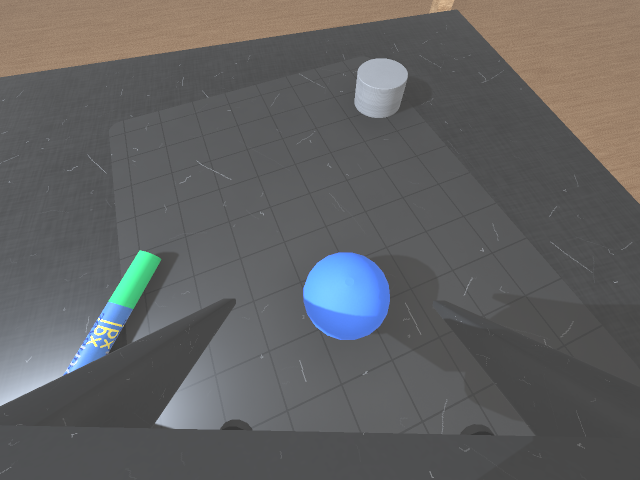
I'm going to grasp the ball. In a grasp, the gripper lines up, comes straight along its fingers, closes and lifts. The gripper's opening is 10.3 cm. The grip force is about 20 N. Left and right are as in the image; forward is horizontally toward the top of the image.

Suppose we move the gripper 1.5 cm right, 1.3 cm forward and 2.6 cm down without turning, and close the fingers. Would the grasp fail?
No

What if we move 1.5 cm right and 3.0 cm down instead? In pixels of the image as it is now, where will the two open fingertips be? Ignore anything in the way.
(273, 312) and (438, 314)

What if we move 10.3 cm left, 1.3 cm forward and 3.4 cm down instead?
(100, 294) and (253, 295)
